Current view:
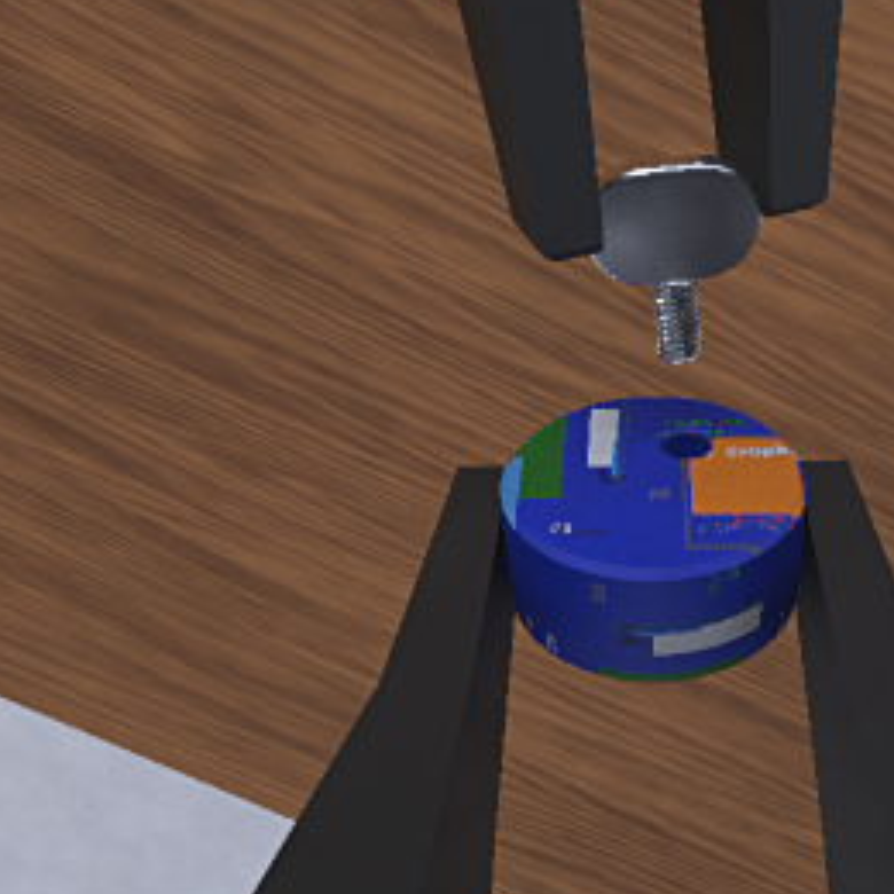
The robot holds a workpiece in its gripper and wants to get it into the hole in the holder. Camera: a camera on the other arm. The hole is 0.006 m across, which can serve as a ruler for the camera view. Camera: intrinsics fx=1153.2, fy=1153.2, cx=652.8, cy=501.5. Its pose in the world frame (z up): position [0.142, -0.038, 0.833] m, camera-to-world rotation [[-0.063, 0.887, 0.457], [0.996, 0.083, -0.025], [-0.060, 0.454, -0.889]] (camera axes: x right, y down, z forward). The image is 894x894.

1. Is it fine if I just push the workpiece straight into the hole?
No. Swing the workpiece's back end 3 degrees right, pivoting on its leading end. Move the workpiece 1.0 mm right and 2.3 mm toward the camera. Then slide it straight in.
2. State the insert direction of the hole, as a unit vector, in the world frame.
[0.98, 0.06, -0.18]
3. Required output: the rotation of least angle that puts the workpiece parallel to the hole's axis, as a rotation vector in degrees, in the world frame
[0, -1, -3]
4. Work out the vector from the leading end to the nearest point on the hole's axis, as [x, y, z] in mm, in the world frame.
[0.3, 1.1, 2.2]
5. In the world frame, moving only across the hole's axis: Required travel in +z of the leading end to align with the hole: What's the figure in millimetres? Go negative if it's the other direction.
+2.2
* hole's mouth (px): (686, 443)
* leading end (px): (678, 353)
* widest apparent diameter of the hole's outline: 50 px
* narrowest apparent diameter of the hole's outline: 28 px
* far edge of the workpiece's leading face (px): (679, 342)
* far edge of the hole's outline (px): (686, 429)
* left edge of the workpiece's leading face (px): (658, 354)
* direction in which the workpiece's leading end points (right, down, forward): [0.06, 0.78, 0.62]
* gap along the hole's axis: 11.0 mm
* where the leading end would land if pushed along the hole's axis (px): (678, 432)
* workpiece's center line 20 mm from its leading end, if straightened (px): (679, 186)
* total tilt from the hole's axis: 3 degrees
